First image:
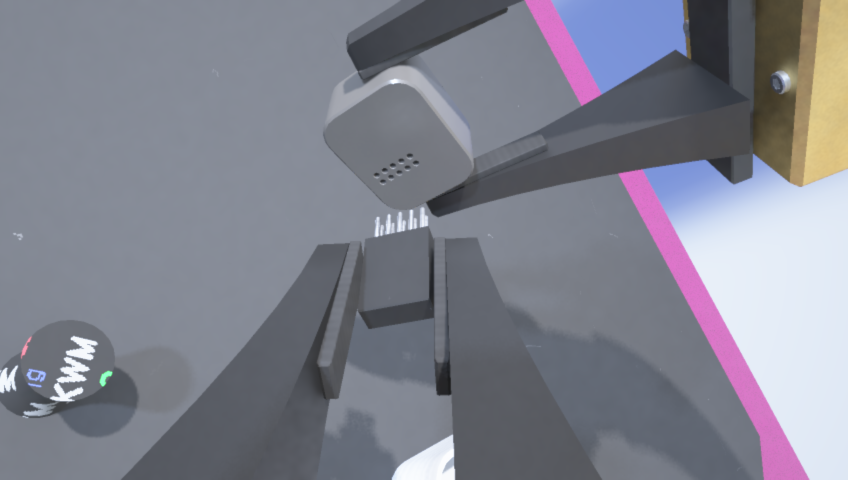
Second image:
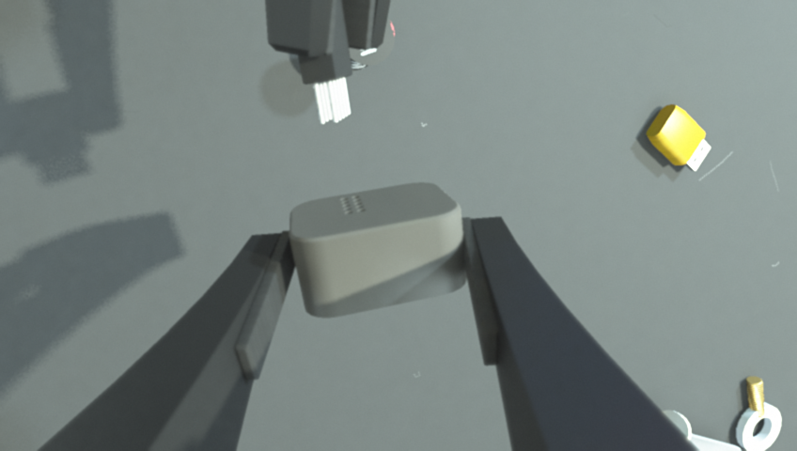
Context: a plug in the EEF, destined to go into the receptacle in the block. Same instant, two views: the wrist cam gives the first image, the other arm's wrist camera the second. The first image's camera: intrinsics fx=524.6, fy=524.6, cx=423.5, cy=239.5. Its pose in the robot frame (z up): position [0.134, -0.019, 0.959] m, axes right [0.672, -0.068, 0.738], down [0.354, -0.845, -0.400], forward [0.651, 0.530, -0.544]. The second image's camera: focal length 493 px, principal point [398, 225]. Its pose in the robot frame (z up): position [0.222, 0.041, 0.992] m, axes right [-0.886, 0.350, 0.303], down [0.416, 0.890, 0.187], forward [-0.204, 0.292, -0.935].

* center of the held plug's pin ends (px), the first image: [401, 218]
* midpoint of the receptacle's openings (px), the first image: [396, 169]
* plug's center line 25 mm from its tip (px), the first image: [398, 308]
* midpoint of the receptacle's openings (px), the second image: [352, 204]
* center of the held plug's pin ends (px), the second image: [335, 118]
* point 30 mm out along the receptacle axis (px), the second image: [328, 55]
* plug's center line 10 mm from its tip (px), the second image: [327, 64]
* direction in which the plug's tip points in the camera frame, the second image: [0.12, 0.93, 0.34]
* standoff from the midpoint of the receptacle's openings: 18.3 mm
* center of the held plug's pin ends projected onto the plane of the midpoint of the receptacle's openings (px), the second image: [350, 207]
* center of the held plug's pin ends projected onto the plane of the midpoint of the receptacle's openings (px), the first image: [404, 167]

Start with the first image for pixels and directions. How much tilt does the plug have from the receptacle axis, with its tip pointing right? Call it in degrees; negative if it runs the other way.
0

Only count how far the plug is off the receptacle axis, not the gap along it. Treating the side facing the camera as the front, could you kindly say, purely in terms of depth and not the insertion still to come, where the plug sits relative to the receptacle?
In front of it

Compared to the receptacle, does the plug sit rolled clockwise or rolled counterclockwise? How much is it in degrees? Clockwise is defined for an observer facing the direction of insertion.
clockwise, 19°

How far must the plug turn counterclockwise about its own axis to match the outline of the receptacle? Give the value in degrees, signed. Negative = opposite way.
19

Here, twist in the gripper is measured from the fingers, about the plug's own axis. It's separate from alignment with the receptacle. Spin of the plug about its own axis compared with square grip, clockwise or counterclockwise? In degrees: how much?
counterclockwise, 12°

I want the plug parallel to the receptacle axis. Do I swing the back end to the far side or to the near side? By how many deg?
0°
